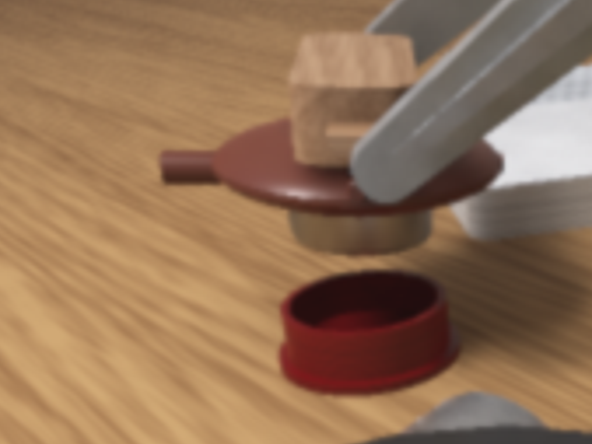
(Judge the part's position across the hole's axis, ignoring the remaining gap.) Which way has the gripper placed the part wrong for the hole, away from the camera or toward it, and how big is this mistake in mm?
Away from the camera, 13 mm.
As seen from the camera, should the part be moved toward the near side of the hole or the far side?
near
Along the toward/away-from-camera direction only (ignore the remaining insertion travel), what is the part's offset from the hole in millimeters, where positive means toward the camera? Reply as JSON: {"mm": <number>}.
{"mm": -13}
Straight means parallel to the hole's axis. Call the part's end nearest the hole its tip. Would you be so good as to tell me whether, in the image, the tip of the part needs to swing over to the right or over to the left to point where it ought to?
It needs to swing 4.7° over to the right.
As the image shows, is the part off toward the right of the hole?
Yes
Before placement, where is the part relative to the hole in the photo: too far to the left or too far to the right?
It's too far to the right.
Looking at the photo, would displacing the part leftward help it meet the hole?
Yes
